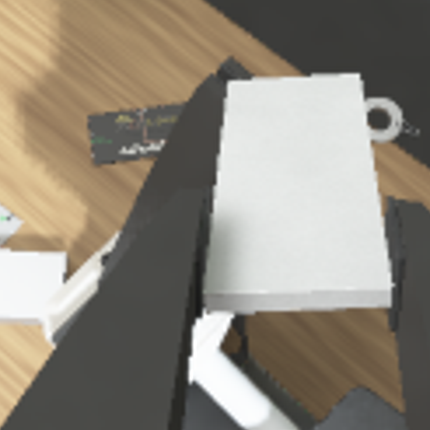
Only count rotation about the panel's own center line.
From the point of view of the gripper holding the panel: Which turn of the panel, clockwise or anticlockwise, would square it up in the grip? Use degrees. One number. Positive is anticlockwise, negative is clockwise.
-7

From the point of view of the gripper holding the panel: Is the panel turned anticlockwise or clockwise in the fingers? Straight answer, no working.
anticlockwise

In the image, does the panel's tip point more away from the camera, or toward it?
away

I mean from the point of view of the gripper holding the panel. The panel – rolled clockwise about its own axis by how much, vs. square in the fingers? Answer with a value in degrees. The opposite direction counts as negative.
-7
